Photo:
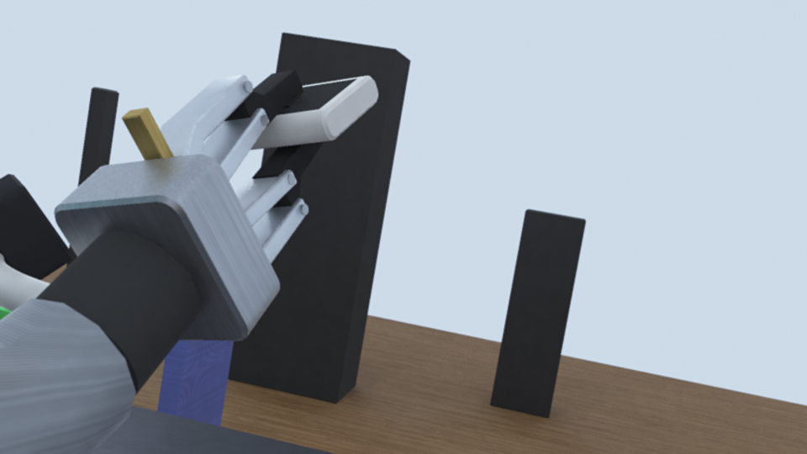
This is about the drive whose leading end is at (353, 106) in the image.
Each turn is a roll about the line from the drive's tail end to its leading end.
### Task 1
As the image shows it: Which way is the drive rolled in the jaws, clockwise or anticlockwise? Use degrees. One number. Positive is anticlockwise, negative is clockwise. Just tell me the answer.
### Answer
-8
